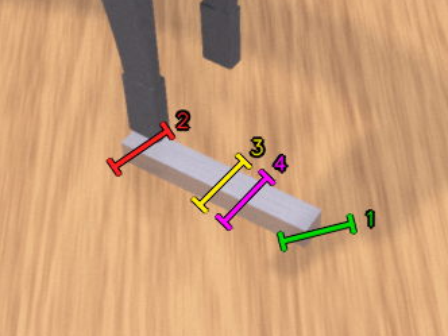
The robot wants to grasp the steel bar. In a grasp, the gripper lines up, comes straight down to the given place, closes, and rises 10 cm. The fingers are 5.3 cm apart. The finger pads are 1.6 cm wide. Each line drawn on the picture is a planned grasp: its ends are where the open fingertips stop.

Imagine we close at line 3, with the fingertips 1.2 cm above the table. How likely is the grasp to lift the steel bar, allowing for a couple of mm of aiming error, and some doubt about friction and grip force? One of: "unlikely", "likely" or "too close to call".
likely
